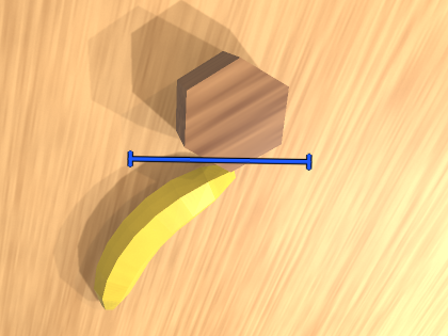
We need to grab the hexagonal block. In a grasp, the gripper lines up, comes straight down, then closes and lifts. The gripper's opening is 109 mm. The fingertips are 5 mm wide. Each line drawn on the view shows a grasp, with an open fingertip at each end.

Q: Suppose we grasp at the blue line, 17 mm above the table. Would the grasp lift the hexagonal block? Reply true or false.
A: false
